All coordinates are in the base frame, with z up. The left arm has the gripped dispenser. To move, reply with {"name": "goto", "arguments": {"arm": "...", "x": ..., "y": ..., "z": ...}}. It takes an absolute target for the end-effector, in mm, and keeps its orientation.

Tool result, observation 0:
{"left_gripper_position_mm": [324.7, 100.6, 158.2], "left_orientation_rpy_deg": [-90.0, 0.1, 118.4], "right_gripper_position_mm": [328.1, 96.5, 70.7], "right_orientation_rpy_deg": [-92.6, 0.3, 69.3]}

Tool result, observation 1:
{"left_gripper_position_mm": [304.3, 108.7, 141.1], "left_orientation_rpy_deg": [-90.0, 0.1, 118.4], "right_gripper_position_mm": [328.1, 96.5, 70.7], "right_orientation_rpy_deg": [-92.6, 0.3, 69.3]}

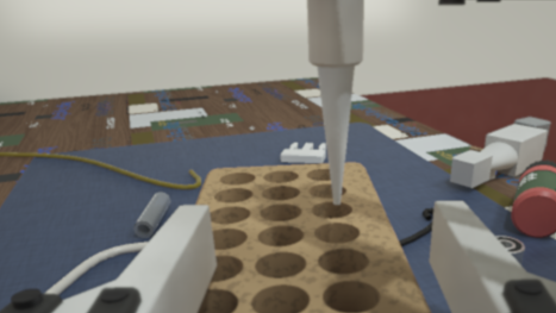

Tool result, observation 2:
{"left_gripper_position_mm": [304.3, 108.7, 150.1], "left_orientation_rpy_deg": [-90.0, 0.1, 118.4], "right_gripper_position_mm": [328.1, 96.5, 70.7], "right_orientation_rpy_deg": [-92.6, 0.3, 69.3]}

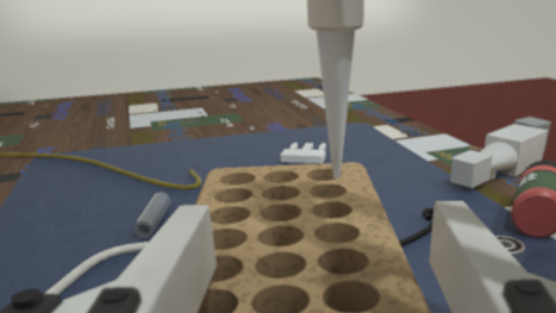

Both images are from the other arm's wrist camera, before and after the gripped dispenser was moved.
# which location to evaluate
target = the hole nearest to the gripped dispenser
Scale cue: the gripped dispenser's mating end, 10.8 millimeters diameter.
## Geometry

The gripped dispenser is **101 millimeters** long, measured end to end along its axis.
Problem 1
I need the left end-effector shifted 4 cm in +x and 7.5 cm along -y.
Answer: {"name": "goto", "arguments": {"arm": "left", "x": 344.3, "y": 33.7, "z": 150.1}}
